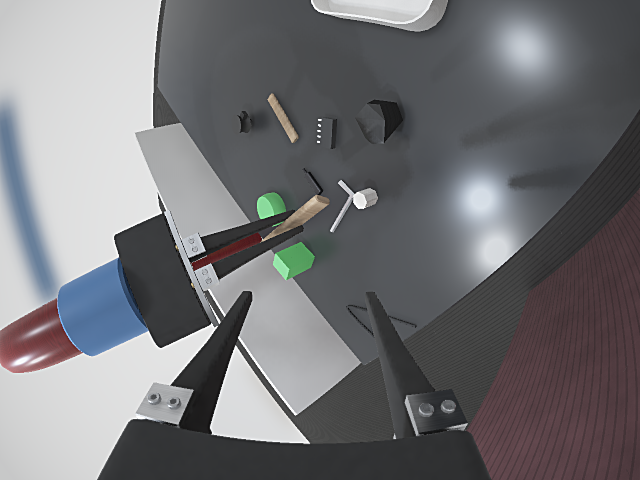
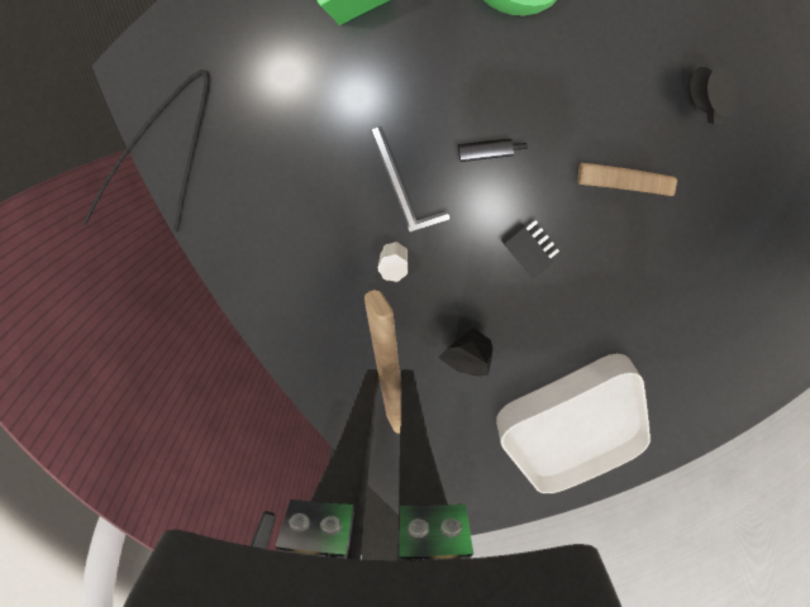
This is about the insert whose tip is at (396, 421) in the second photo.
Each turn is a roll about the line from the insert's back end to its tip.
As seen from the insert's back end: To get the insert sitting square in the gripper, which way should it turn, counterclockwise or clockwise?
clockwise
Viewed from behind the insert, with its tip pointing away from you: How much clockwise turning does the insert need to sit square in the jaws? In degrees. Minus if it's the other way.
24.4
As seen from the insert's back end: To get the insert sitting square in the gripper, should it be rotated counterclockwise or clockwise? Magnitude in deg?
24.4° clockwise
